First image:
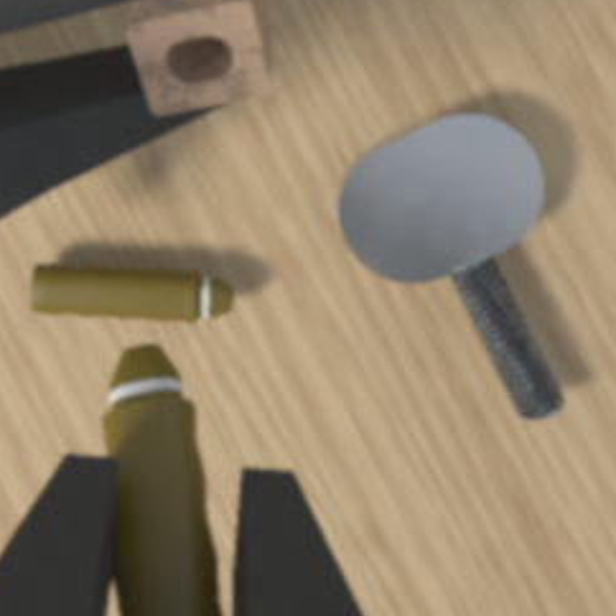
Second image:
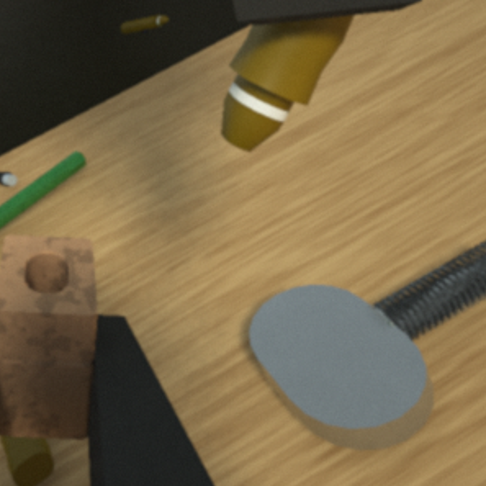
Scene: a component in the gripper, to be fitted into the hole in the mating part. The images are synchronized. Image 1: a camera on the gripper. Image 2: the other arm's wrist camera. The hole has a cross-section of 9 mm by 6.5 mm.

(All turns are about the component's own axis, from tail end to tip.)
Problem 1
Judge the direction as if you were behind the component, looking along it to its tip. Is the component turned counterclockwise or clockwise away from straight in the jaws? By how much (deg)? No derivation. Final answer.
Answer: 11° counterclockwise

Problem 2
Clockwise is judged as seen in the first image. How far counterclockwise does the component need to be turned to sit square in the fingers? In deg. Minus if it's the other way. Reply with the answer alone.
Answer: -11
